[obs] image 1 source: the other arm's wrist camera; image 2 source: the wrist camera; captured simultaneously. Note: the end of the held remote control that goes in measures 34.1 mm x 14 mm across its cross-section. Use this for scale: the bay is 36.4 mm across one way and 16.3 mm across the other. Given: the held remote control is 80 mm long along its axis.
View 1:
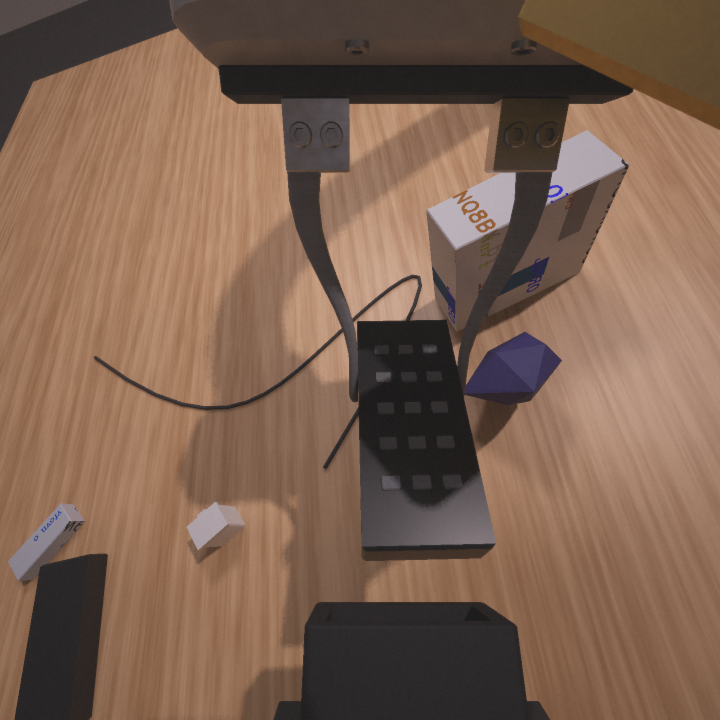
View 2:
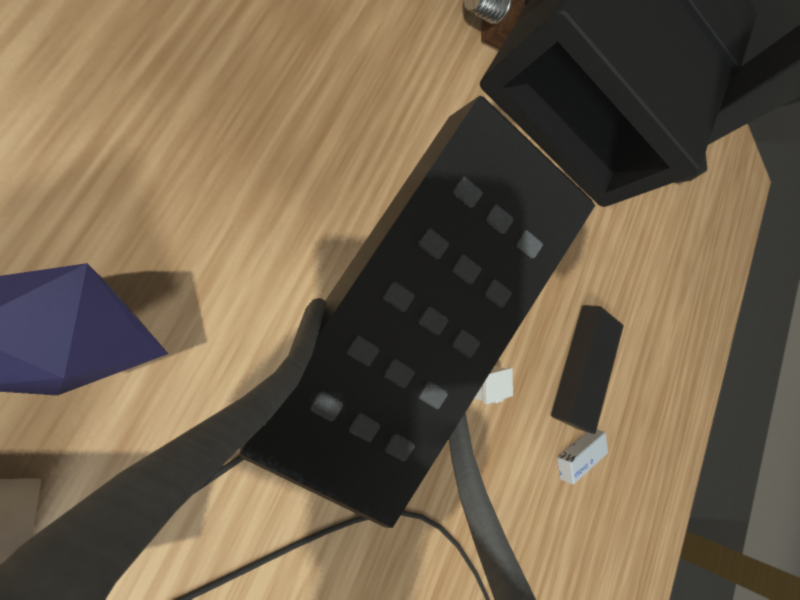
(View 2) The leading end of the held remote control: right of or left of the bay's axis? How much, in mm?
8.9 mm left

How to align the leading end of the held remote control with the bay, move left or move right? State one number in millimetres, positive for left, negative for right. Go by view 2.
-8.9

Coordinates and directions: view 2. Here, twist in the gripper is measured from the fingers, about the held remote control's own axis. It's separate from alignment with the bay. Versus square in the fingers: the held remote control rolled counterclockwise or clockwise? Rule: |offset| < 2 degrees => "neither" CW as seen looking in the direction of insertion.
neither

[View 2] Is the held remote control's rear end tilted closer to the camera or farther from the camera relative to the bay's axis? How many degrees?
14 degrees farther

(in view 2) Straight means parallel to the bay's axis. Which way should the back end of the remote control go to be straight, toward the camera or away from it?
Toward the camera, by 14°.

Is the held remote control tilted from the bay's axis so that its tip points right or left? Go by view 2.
right

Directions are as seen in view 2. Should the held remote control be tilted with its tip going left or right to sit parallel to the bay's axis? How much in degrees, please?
6 degrees left

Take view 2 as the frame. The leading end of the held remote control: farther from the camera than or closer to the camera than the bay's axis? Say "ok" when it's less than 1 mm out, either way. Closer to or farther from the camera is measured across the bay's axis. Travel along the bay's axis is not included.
farther

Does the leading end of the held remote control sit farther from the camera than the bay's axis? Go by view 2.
yes
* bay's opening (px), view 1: (405, 612)
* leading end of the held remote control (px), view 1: (425, 555)
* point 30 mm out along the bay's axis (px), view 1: (400, 481)
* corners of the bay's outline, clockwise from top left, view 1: (331, 605), (472, 605), (492, 620), (326, 620)
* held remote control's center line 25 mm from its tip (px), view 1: (415, 465)
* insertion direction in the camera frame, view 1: [0.00, 0.92, -0.38]
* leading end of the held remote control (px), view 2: (523, 156)
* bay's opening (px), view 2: (584, 127)
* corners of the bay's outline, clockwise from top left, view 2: (501, 88), (557, 41), (670, 167), (604, 193)
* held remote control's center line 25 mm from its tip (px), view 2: (461, 252)
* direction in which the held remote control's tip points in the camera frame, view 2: [0.55, -0.83, 0.08]
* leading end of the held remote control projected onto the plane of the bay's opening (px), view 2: (542, 119)
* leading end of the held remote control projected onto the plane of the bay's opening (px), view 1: (429, 606)

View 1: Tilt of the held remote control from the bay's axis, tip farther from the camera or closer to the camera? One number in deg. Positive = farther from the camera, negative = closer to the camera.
-15

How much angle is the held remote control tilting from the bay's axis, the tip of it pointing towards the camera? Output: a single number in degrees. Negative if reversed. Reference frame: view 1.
15

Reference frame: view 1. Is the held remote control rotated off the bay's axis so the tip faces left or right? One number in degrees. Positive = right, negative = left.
3

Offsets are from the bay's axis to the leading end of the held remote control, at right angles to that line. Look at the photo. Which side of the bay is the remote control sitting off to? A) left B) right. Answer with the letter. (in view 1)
B
